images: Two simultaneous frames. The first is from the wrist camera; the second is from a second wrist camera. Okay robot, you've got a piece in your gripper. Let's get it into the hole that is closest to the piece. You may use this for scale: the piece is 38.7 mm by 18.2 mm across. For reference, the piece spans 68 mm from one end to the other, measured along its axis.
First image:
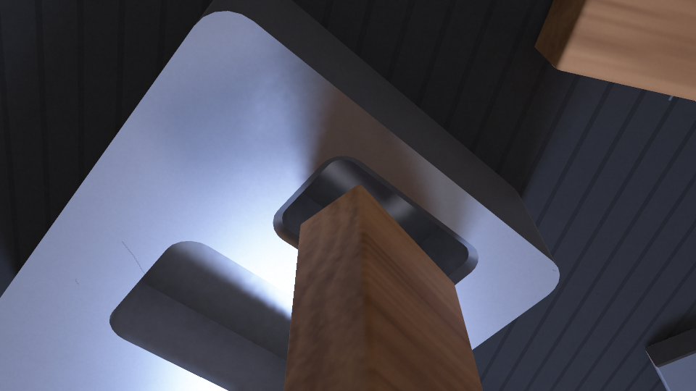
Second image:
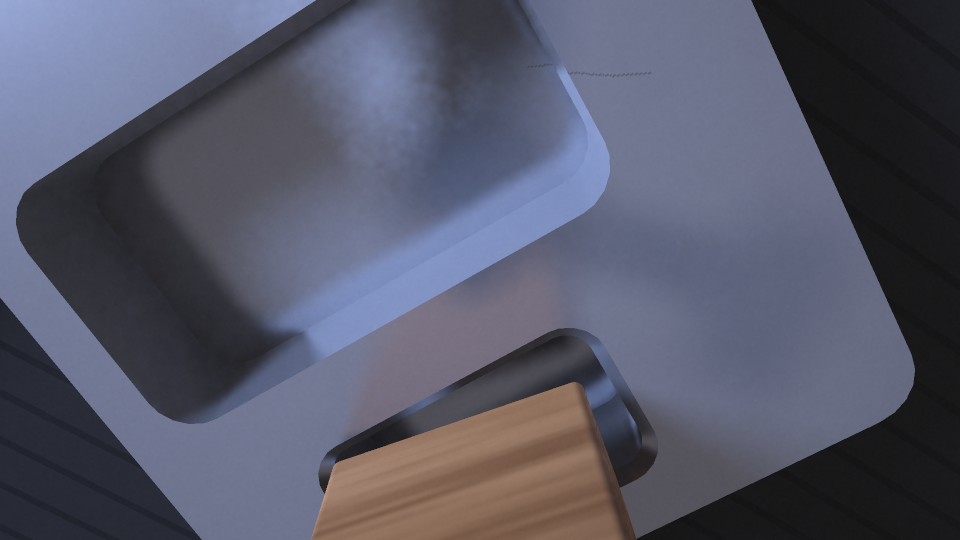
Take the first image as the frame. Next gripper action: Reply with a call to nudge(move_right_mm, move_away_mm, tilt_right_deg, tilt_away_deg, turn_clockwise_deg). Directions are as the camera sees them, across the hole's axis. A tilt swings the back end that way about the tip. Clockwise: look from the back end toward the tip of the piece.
nudge(-0.1, -1.8, 1, 1, -10)
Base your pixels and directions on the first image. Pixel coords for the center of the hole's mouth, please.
(378, 242)
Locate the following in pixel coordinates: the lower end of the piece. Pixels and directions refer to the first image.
(380, 257)
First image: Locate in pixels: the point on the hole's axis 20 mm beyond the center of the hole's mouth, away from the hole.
(385, 300)
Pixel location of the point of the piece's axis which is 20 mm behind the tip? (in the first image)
(386, 317)
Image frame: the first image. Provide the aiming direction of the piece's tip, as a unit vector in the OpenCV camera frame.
[-0.01, -0.53, 0.85]
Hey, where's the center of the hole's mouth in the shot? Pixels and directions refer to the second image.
(487, 463)
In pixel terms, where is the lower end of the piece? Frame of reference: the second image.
(475, 474)
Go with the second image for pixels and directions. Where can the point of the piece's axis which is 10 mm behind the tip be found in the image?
(475, 515)
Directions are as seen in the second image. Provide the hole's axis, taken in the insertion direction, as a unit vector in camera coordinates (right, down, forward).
[0.00, -0.31, 0.95]
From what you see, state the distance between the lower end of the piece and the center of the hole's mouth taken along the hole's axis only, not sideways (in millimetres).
3.4 mm
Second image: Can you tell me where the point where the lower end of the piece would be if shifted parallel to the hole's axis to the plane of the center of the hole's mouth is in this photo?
(475, 461)
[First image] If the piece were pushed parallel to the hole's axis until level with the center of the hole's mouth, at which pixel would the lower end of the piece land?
(379, 248)
